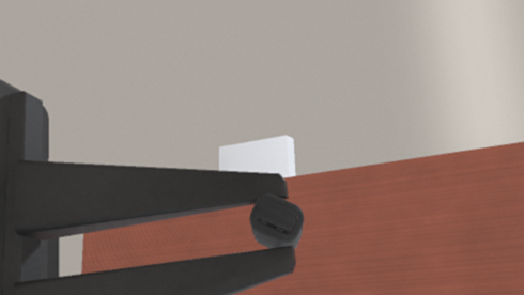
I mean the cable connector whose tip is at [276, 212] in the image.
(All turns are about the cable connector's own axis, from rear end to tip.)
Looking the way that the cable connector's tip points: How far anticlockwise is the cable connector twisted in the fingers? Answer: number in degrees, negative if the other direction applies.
30
